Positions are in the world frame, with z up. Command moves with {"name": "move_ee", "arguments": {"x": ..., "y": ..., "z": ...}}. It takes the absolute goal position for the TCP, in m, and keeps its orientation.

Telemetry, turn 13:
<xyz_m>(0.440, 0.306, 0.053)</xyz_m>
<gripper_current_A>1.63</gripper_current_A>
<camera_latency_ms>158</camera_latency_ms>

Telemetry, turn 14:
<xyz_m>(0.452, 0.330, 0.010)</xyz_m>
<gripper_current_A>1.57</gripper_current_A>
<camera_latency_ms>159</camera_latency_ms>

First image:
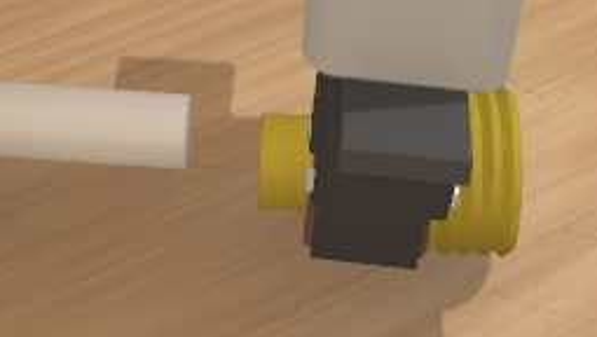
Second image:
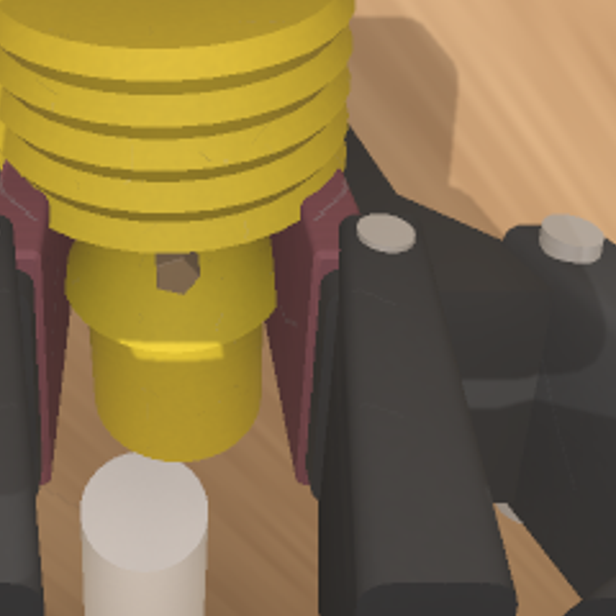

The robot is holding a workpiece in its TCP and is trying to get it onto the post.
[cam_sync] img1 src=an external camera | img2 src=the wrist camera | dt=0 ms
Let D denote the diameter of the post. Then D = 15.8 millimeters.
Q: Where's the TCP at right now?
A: (0.452, 0.330, 0.010)
